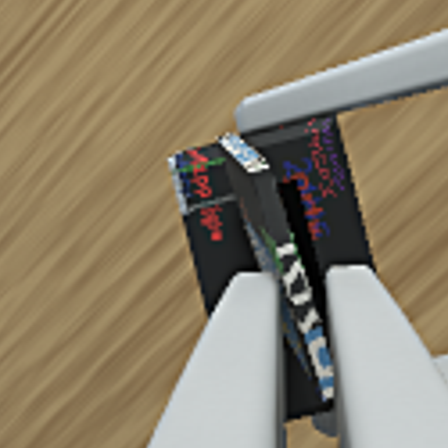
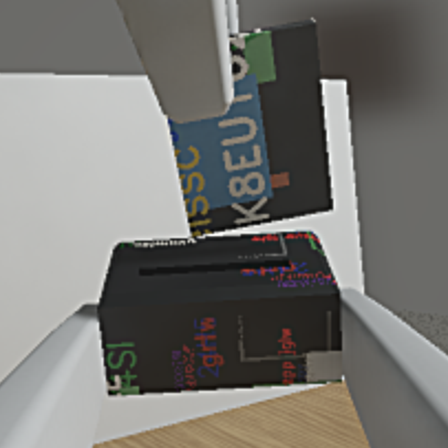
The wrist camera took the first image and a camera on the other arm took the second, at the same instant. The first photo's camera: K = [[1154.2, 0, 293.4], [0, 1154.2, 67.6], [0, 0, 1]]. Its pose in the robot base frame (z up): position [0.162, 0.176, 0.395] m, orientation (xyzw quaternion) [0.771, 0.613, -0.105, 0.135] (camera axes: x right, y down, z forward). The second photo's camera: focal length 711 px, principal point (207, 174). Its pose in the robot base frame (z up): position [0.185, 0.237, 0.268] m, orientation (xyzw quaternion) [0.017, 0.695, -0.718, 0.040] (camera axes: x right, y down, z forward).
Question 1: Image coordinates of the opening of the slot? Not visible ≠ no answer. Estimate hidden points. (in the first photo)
(310, 274)

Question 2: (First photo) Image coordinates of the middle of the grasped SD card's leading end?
(254, 225)

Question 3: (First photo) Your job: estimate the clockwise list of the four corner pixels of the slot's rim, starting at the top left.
(276, 183), (297, 178), (344, 364), (323, 369)

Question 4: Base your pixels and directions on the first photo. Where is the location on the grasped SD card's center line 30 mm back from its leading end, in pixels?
(293, 279)

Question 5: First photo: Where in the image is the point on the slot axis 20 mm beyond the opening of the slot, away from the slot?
(313, 301)

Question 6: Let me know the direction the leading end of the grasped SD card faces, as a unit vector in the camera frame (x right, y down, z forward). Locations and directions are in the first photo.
[-0.16, -0.04, 0.99]

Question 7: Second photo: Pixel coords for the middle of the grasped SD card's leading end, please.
(261, 221)

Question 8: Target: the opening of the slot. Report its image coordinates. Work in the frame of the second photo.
(214, 267)

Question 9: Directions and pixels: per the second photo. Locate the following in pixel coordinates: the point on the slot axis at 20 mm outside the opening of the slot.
(206, 149)

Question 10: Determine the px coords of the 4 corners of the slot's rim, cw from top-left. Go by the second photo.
(139, 268), (289, 259), (291, 266), (137, 276)

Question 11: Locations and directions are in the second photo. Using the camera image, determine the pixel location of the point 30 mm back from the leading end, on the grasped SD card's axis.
(235, 48)

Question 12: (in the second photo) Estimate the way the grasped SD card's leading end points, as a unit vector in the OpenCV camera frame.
[0.16, 0.88, 0.44]

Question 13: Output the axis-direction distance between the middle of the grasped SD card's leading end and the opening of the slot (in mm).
5.4 mm

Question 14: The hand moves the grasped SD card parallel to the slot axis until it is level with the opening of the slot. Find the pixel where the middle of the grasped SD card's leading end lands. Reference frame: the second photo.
(262, 251)

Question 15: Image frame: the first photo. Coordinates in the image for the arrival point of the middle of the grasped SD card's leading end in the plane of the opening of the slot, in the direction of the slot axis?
(255, 221)

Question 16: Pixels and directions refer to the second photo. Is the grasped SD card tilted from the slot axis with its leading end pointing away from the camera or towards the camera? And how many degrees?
away, 8°

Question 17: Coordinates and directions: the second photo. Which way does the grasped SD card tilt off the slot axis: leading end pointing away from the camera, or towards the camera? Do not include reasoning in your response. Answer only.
away

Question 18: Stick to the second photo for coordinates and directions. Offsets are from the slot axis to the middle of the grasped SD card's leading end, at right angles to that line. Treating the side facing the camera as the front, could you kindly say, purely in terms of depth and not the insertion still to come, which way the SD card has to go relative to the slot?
Toward the front

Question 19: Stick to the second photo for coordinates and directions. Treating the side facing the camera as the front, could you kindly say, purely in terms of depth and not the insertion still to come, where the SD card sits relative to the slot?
Behind it

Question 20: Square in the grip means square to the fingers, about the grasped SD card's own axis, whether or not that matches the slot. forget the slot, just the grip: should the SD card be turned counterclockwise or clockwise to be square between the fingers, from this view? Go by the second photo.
clockwise

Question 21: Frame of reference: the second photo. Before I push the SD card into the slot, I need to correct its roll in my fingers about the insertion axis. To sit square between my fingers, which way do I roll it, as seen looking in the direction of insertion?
Clockwise

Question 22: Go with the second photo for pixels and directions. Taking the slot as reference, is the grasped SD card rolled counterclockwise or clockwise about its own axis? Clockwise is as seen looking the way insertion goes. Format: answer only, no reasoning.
counterclockwise
